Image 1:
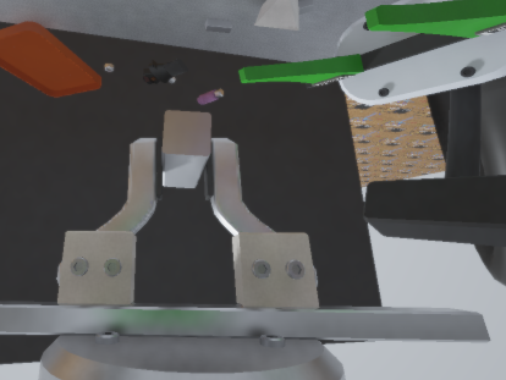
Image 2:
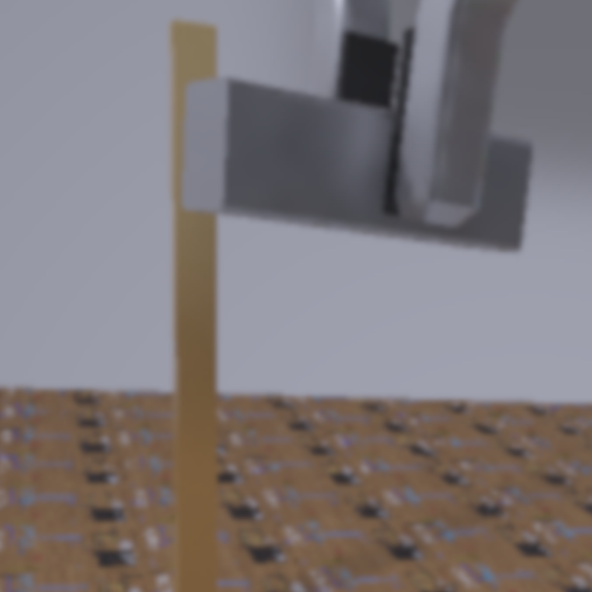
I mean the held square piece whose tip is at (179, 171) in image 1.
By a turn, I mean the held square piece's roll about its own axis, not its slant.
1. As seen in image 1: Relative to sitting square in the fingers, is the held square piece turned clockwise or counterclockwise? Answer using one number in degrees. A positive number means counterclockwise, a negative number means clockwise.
-4
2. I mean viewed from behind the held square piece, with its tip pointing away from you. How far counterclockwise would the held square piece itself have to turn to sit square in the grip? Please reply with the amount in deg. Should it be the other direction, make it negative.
4
